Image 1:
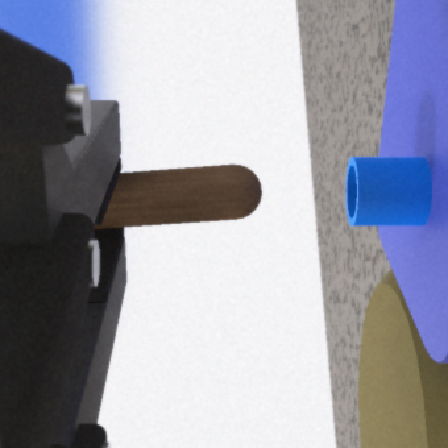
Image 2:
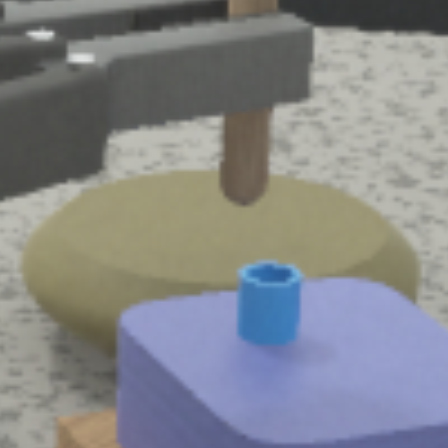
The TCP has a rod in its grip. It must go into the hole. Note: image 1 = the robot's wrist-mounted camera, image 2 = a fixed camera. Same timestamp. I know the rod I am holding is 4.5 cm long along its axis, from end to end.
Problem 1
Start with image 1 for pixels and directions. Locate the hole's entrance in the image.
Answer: (351, 191)
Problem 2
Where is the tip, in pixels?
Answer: (261, 190)
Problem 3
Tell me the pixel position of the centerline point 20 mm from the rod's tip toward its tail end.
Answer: (136, 199)
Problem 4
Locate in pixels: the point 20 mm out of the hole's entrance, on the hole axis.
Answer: (234, 191)
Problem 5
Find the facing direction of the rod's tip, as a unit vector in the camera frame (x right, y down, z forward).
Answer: [0.99, -0.07, -0.09]
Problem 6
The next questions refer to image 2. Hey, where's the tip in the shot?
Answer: (242, 204)
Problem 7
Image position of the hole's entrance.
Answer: (270, 273)
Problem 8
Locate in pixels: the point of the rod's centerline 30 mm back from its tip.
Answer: (251, 38)
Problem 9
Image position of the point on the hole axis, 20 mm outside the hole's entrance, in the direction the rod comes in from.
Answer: (276, 170)
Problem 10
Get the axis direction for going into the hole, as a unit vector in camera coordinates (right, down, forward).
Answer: [-0.01, 0.87, 0.50]
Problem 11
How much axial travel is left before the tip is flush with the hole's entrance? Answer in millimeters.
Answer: 15.9 mm
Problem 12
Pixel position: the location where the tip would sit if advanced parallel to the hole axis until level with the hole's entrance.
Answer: (238, 286)
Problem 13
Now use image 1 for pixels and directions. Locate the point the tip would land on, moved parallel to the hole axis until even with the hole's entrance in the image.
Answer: (362, 190)
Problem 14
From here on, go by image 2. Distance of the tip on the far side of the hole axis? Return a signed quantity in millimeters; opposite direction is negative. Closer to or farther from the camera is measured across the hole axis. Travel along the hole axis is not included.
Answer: -7.4
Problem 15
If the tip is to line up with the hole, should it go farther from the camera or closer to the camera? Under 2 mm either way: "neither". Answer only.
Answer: Farther
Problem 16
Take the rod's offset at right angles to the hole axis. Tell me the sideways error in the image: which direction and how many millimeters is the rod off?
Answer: Left, 5.8 mm
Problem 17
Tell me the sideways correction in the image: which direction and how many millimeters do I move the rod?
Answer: Right, 5.8 mm
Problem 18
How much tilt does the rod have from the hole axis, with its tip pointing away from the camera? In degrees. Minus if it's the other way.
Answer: -7
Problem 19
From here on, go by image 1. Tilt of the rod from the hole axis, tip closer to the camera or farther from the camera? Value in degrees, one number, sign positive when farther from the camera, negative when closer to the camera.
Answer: -5
